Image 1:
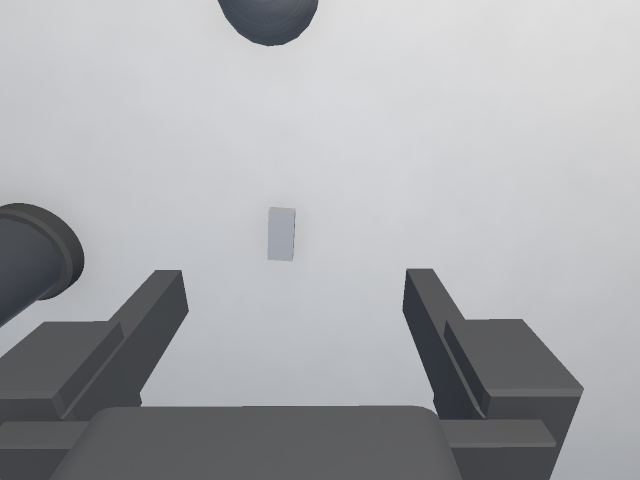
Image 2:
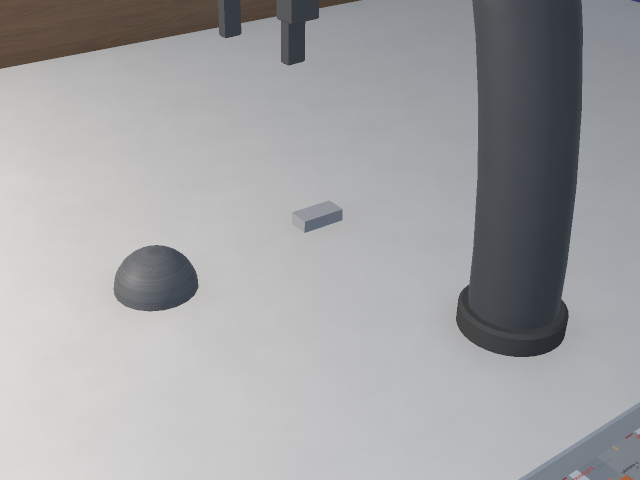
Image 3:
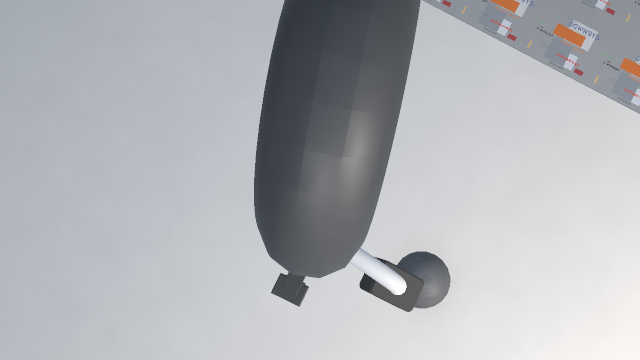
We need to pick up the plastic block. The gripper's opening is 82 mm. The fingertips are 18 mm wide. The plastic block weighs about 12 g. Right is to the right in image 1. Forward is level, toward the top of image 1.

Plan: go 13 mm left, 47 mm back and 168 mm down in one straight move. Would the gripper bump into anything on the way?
No.
